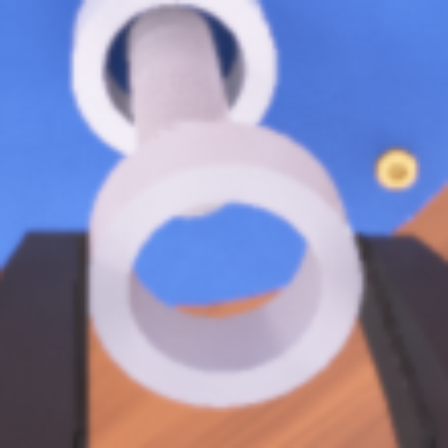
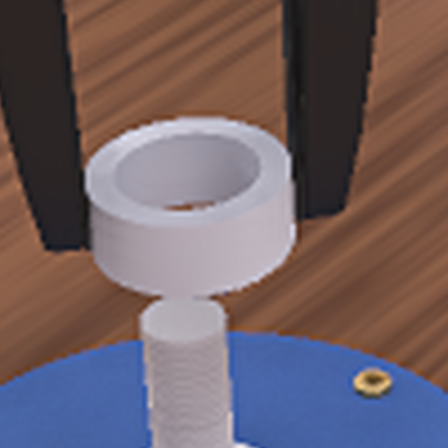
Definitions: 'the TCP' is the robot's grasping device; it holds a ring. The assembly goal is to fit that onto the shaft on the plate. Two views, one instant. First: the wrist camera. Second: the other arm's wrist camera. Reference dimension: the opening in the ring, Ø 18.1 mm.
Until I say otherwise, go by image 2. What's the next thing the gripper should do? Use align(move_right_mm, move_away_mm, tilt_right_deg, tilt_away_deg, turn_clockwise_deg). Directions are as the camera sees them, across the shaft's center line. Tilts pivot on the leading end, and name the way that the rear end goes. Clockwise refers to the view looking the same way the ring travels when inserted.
align(-2.1, 1.5, 1, 1, 0)
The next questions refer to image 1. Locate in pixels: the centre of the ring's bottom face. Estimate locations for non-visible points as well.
(216, 237)
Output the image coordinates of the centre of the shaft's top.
(189, 170)
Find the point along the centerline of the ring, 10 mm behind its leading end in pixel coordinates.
(224, 288)
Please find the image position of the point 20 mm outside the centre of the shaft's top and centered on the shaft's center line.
(203, 260)
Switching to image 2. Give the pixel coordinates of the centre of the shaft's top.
(182, 318)
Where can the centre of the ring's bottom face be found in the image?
(193, 241)
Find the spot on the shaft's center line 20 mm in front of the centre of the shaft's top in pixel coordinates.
(171, 182)
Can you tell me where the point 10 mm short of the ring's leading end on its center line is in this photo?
(187, 171)
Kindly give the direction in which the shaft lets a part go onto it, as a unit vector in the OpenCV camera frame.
[0.07, 0.74, 0.67]
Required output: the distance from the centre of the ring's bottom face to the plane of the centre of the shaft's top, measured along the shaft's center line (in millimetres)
12
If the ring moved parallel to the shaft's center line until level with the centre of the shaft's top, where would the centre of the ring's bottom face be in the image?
(199, 323)
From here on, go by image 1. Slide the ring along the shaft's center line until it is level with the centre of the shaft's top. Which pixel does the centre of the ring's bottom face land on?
(207, 184)
